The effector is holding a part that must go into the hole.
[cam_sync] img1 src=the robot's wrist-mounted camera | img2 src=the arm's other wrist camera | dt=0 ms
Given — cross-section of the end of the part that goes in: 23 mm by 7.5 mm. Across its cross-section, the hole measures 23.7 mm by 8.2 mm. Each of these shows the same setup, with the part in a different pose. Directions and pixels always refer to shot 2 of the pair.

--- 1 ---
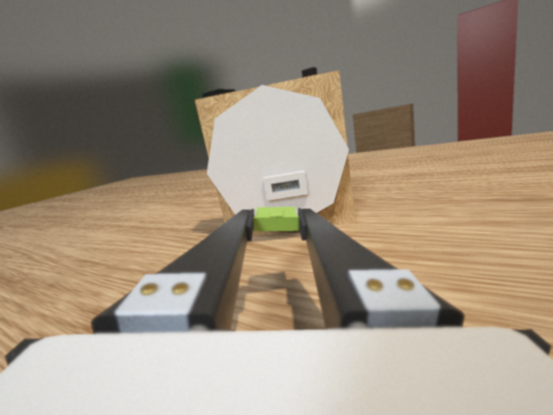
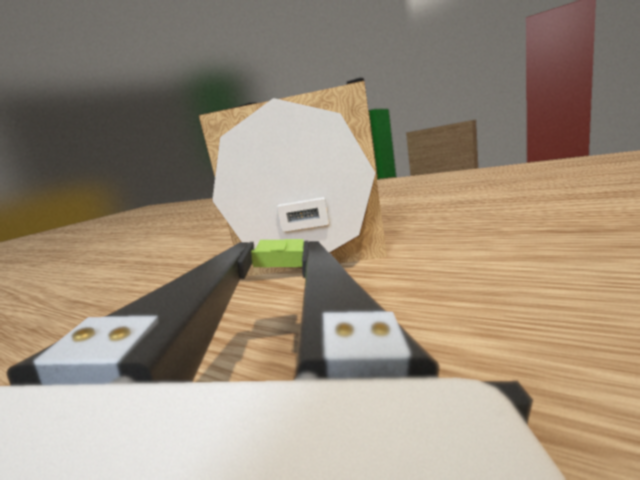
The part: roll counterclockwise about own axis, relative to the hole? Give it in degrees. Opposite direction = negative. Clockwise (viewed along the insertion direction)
-9
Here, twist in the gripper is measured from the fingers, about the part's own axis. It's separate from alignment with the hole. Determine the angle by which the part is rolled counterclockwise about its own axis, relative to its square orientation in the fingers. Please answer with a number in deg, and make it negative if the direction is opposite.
0
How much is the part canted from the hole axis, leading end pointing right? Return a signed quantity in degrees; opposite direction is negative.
-5
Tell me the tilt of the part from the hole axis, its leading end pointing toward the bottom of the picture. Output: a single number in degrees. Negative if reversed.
-2
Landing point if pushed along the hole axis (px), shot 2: (299, 219)
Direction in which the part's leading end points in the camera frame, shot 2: [-0.01, -0.31, 0.95]

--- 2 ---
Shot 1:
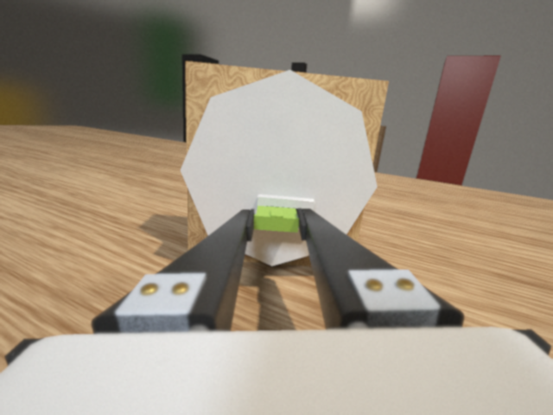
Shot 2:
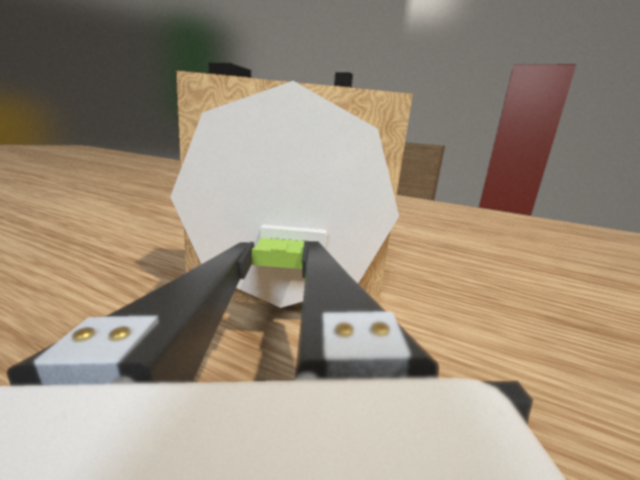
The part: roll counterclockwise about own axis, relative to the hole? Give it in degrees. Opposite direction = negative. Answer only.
0
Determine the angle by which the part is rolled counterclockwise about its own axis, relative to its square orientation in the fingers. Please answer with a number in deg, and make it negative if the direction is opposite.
-6
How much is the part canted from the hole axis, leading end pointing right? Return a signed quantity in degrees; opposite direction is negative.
0
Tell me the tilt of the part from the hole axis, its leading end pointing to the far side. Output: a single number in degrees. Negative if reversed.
0
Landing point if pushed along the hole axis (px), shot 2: (282, 245)
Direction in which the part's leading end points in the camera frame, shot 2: [-0.01, -0.31, 0.95]

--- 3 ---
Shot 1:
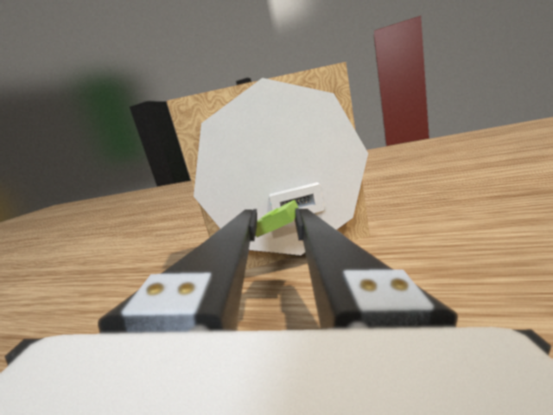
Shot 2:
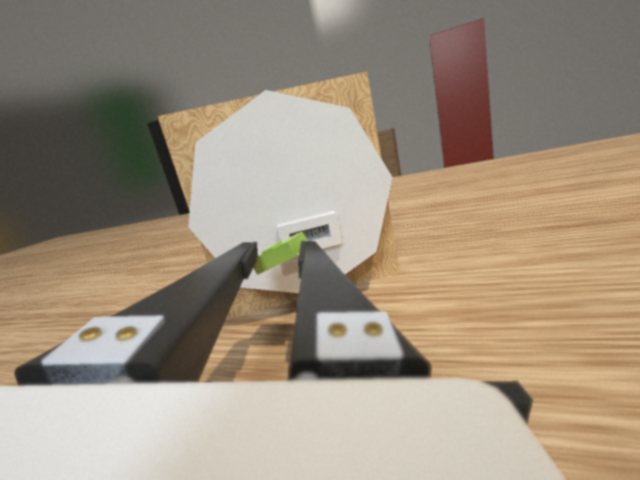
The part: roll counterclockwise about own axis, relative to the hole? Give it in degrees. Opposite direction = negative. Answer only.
18
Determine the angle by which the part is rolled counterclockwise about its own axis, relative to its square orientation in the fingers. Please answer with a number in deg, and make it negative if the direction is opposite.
30
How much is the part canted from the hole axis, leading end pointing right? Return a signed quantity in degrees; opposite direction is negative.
28
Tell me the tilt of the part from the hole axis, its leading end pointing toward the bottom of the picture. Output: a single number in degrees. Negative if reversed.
-3
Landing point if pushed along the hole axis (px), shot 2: (287, 239)
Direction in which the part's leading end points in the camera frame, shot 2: [0.34, -0.29, 0.90]
